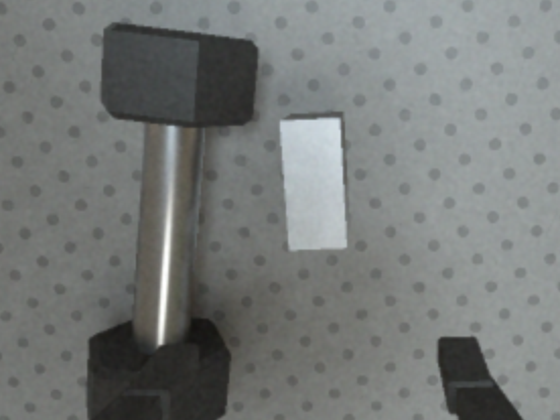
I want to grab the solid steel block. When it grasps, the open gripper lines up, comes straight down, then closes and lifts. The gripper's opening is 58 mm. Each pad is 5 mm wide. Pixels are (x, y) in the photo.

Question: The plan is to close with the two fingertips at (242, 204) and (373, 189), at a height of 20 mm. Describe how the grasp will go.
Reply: It's held firmly, and lifts cleanly.
